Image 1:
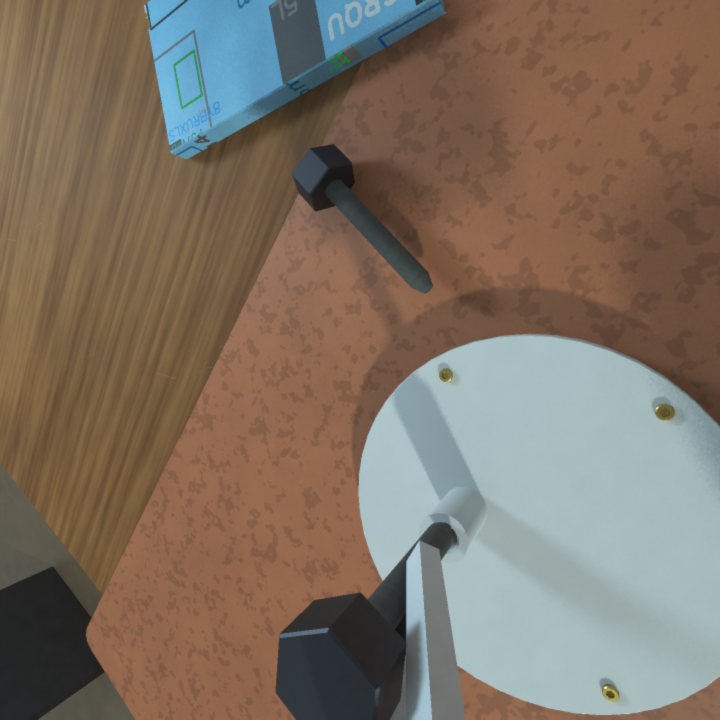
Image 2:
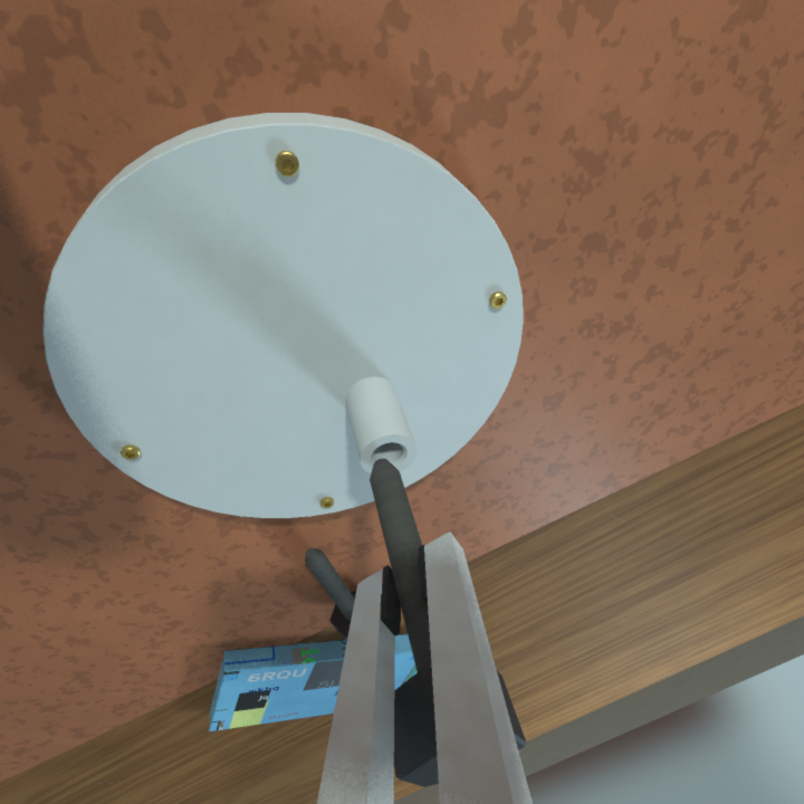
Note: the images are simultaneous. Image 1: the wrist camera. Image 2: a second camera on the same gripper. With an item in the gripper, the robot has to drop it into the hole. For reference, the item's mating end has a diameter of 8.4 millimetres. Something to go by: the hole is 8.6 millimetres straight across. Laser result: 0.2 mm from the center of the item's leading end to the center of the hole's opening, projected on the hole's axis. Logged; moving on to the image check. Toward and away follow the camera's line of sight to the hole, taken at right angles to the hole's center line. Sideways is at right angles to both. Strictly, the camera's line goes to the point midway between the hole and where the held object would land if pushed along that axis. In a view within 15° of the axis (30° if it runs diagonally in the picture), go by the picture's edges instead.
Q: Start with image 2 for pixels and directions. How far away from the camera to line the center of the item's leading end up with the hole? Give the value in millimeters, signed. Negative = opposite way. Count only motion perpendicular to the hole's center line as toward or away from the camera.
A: -1.9

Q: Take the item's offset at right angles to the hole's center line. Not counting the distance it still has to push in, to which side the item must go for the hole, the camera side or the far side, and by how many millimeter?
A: To the camera side, 1.9 mm.

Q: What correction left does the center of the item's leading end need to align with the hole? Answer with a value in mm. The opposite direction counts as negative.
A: -2.6

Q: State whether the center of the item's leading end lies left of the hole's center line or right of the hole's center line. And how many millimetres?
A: Left, 2.6 mm
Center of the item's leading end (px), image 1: (445, 529)
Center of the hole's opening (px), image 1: (443, 538)
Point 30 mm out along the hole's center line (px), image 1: (406, 588)
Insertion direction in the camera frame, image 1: [0.48, -0.08, 0.87]
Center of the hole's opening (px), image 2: (389, 455)
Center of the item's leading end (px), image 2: (381, 463)
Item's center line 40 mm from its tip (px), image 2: (418, 597)
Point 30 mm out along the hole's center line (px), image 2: (417, 549)
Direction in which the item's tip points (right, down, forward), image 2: [-0.23, -0.64, 0.73]
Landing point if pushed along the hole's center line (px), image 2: (381, 463)
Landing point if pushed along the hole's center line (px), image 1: (445, 528)
